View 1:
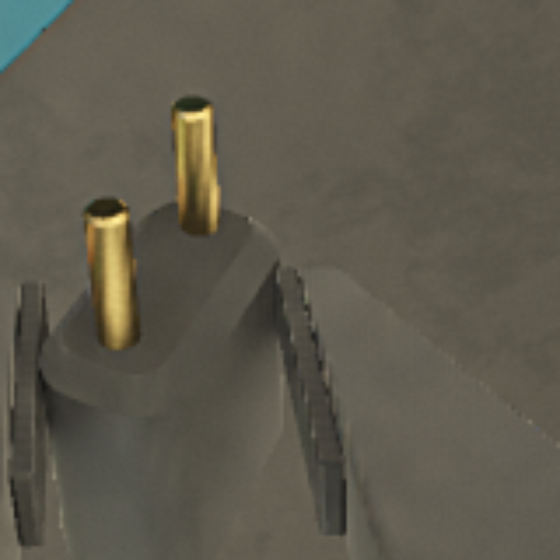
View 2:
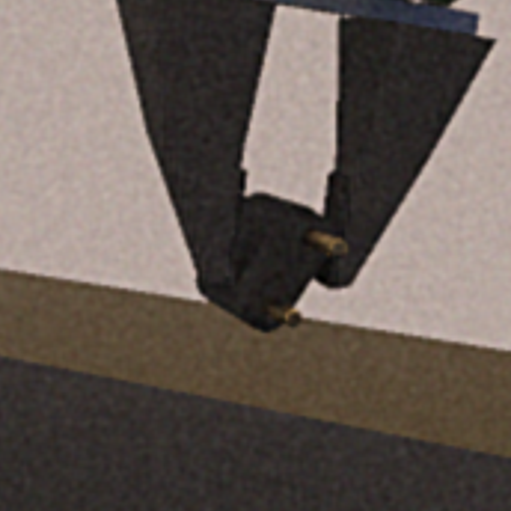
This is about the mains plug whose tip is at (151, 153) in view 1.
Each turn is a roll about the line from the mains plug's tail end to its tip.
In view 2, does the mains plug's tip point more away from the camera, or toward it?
Toward
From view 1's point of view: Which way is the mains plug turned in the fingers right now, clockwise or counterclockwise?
Clockwise
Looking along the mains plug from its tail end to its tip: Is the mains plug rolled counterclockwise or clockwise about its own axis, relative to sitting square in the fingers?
Counterclockwise
